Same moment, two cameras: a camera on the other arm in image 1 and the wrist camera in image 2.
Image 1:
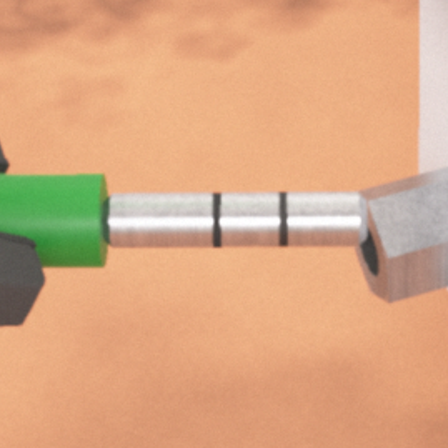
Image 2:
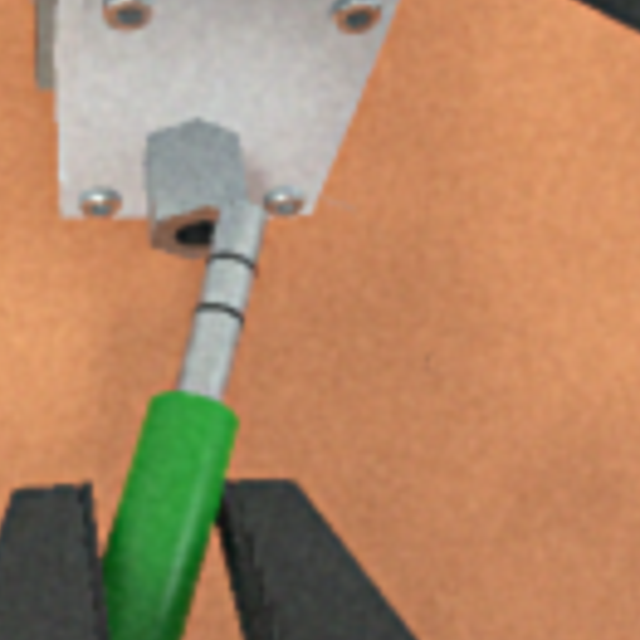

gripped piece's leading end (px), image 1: (366, 219)
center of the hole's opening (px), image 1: (368, 247)
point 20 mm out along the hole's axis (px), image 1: (210, 291)
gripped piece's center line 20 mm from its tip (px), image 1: (191, 220)
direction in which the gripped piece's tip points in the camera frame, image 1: [1.00, -0.01, -0.01]
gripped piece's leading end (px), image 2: (245, 211)
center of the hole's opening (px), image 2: (200, 233)
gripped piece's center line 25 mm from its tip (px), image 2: (203, 378)
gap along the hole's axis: 2 mm
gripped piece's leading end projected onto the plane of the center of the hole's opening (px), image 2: (243, 199)
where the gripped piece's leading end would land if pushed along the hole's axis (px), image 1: (381, 215)
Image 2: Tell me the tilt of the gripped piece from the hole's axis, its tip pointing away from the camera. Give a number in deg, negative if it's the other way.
8
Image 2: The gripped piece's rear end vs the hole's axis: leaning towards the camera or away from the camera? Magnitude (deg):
8 degrees towards
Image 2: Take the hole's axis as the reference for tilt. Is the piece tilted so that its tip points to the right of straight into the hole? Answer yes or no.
yes
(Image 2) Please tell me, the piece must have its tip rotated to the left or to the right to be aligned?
To the left.
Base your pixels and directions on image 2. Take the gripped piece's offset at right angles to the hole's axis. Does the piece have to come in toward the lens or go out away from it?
out
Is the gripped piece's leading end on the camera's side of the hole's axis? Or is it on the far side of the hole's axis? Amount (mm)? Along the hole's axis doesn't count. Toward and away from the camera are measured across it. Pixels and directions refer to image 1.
9 mm to the camera's side
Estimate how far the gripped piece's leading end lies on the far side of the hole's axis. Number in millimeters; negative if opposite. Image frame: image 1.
-9
